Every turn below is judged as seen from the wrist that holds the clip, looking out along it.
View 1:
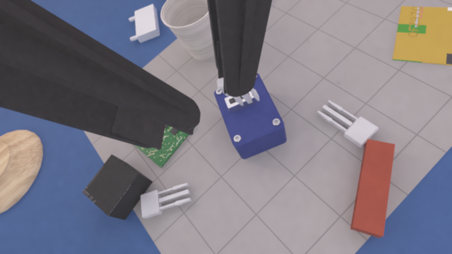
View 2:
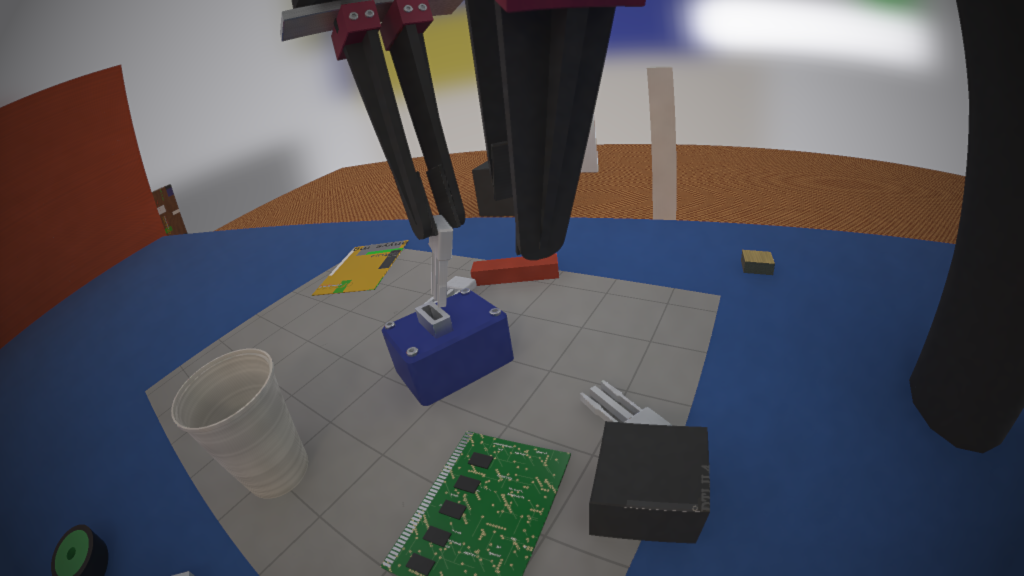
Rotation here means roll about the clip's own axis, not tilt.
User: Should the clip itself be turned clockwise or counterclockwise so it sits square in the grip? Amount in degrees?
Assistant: Counterclockwise, 12°

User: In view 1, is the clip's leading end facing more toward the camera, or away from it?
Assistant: Away

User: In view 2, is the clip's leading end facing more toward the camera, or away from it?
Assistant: Away
